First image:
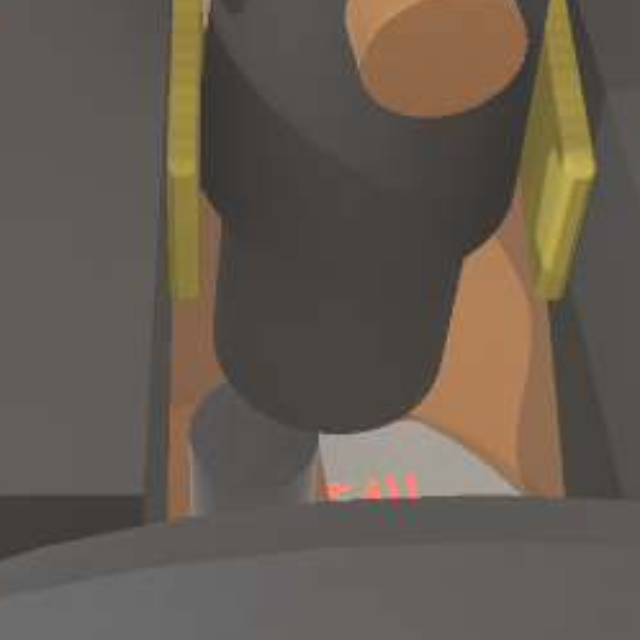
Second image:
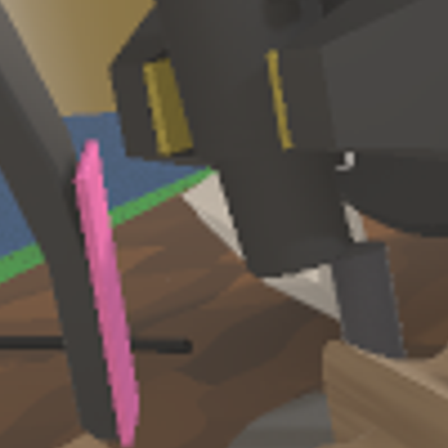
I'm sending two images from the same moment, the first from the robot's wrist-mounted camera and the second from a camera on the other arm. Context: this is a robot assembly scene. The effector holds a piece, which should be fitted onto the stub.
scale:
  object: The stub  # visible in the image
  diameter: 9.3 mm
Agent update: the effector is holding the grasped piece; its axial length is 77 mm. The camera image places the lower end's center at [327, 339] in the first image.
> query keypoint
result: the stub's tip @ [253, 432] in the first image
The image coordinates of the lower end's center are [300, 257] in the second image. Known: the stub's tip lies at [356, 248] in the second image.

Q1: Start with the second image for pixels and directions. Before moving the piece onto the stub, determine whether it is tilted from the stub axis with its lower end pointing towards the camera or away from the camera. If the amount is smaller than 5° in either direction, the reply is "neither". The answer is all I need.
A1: neither
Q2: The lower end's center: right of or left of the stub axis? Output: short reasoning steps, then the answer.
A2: Lower end at [300, 257], stub at [356, 248]
Gap along the axis ≈ 0.9 mm
Pushed straight on, it lands at [301, 262]
Its miss has a component of 56.3 px left
Scale that way ≈ 6.43 px/mm
Offset = 56.3 / 6.43 = 8.8 mm
Answer: Left
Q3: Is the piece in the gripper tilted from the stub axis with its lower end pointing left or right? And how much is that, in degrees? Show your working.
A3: Lower end at [300, 257]
30 mm back along its center line: [245, 68]
If it were straight, that would be at [262, 63]
The difference has a component of 17.4 px left
At about 6.78 px/mm, that's 17.4 / 6.78 = 2.6 mm
Its top leans asin(2.6 / 30) = 5° that way, so its lower end points right
Answer: 5° right
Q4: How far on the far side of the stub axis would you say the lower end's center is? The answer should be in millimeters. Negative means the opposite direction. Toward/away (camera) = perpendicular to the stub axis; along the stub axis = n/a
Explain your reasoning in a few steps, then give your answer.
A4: The second image: lower end at [300, 257], stub at [356, 248]
The first image: lower end at [327, 339], stub at [253, 432]
Let g be the gap along the axis, d the offset away from the second image's camera, and s the offset to the right in the second image
s ≈ -8.8 mm
In the second image it looks 0.2 mm out along the axis: 0.97 g + 0.25 d = 0.2
In the first image it looks 6.9 mm out along the axis: 0.52 g - 0.66 d - 0.54 s = 6.9
Solving: g = 0.9 mm, d = -2.6 mm
Answer: -2.6
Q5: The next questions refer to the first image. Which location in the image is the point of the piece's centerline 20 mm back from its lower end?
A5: [355, 150]
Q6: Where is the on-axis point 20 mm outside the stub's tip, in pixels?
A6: [259, 264]
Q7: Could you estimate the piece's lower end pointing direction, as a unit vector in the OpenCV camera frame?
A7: [-0.06, 0.77, 0.63]
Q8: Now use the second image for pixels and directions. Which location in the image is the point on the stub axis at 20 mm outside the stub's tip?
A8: [333, 122]
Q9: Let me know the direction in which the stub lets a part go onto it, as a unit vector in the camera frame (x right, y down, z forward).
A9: [0.17, 0.93, 0.32]
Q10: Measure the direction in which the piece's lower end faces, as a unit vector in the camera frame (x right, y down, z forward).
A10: [0.25, 0.90, 0.35]
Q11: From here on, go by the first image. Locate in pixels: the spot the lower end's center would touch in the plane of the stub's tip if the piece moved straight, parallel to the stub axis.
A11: [326, 346]
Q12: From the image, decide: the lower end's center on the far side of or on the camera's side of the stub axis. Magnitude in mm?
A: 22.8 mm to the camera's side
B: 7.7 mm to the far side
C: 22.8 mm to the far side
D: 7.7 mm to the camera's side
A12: B
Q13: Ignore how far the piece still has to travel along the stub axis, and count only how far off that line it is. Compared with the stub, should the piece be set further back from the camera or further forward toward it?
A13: Further forward
